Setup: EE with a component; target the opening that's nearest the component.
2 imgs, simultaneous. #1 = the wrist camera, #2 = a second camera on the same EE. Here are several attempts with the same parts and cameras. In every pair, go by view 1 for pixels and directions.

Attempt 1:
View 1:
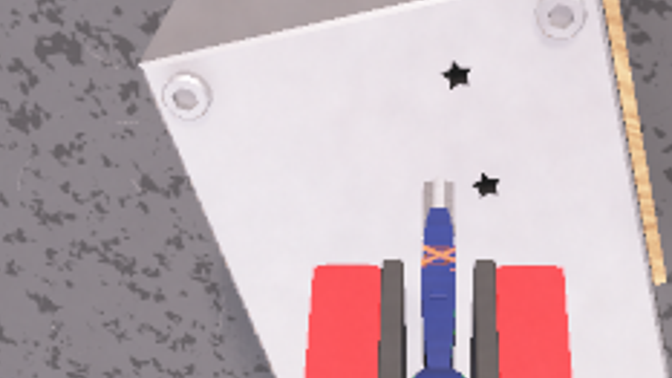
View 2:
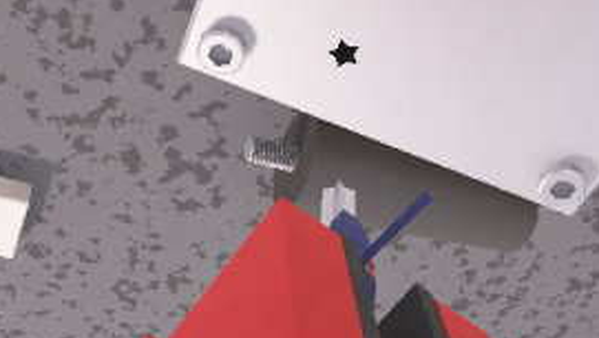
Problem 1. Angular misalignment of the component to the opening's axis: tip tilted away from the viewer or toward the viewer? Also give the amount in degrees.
7.1° toward
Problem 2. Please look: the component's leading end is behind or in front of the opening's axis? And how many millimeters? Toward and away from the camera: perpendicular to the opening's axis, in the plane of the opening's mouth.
0.4 mm behind
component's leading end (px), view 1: [438, 186]
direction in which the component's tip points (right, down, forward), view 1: [-0.01, -0.69, 0.73]

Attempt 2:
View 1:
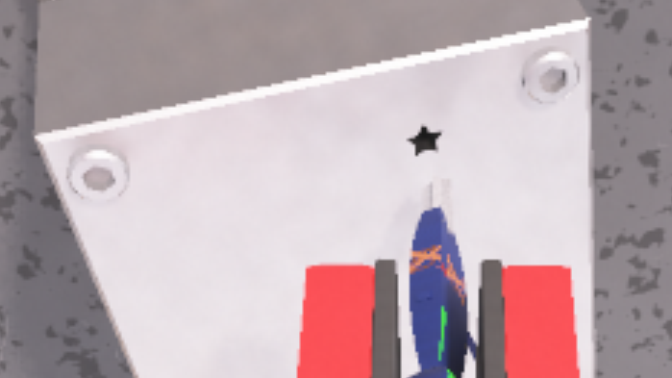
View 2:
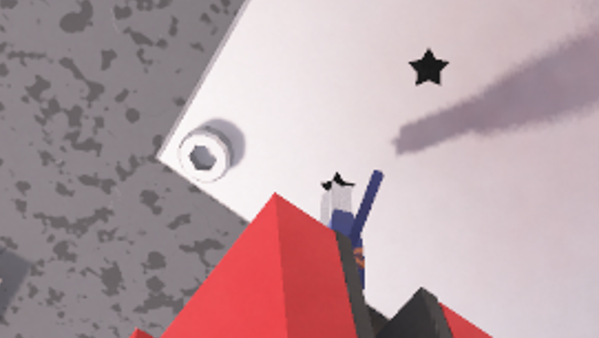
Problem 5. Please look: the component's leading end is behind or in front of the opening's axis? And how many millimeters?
2.5 mm behind
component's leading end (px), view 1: [439, 186]
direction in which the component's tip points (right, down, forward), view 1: [-0.01, -0.69, 0.73]

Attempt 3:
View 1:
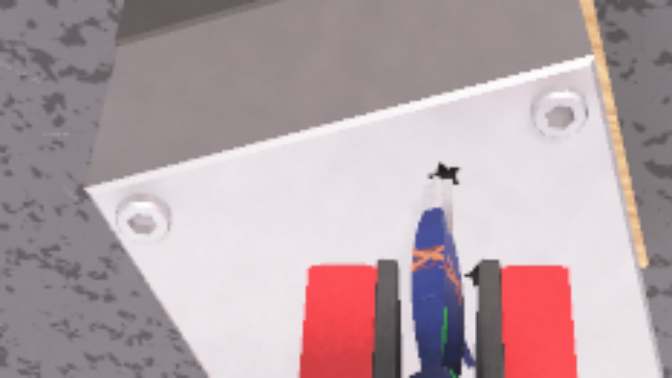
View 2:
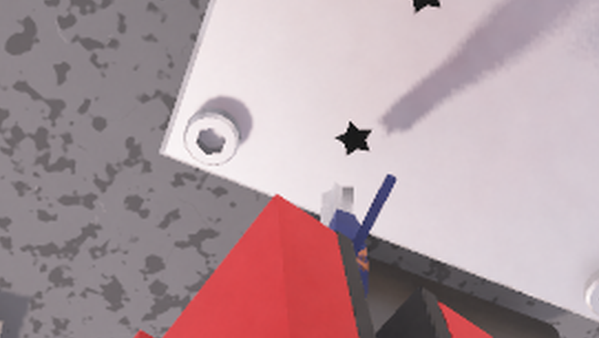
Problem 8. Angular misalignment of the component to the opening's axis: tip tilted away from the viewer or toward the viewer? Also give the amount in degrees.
2.2° away
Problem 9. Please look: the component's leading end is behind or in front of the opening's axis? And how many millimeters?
4.0 mm in front
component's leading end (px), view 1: [438, 186]
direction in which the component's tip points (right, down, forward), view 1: [-0.01, -0.69, 0.73]

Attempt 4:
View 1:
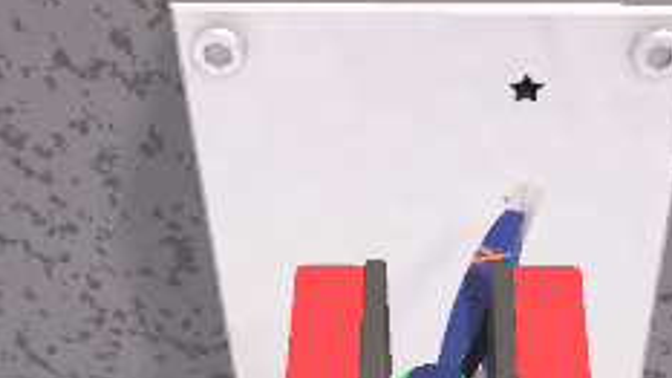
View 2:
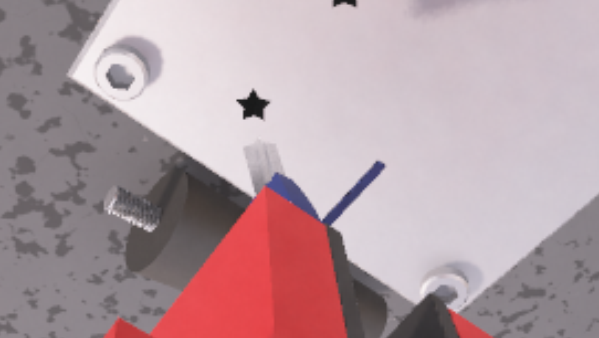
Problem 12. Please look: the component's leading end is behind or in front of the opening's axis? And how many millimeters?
3.5 mm behind
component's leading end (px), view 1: [531, 189]
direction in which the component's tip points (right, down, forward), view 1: [0.31, -0.66, 0.68]

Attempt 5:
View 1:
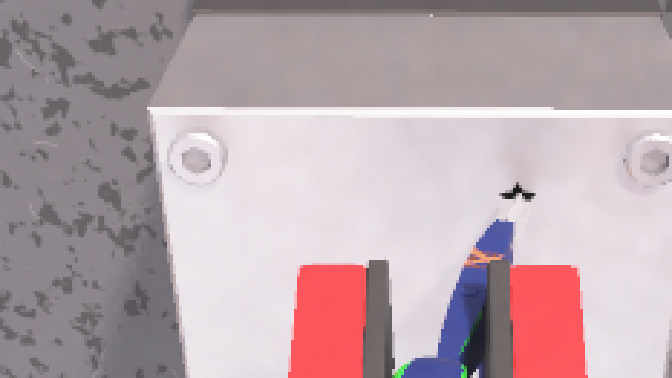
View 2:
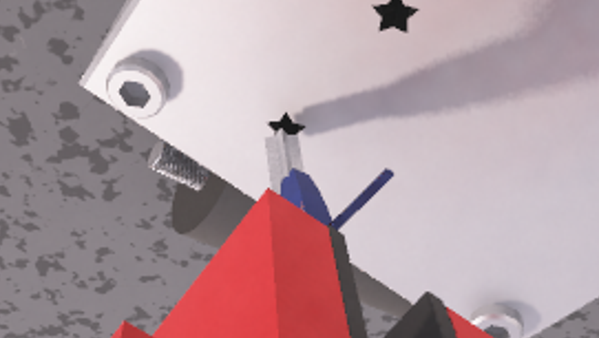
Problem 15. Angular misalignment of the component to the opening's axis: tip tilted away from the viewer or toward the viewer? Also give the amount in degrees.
2.9° toward
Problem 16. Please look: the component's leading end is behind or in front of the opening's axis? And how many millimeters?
0.2 mm in front
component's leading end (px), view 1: [519, 205]
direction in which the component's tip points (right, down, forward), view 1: [0.27, -0.59, 0.76]
